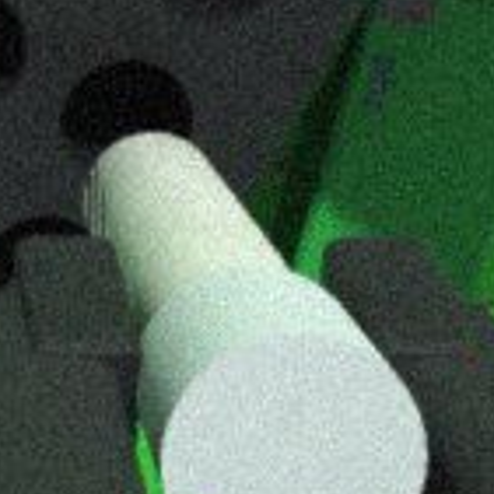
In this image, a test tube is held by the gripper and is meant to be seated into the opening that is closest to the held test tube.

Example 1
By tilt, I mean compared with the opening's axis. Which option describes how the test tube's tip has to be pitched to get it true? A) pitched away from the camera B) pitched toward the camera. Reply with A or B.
B

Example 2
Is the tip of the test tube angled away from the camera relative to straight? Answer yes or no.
yes

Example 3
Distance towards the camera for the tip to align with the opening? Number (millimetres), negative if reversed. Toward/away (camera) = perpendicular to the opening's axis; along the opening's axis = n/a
0.1

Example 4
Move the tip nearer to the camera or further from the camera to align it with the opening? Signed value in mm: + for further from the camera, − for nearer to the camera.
-0.1
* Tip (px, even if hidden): (149, 197)
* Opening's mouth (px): (126, 122)
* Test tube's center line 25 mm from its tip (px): (188, 269)
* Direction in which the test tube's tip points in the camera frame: [0.03, -0.24, 0.97]
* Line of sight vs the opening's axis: 22.0°

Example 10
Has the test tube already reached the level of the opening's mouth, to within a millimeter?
No
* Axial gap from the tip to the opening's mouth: 16.3 mm
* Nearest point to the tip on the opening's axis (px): (149, 196)
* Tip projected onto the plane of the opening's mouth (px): (126, 123)
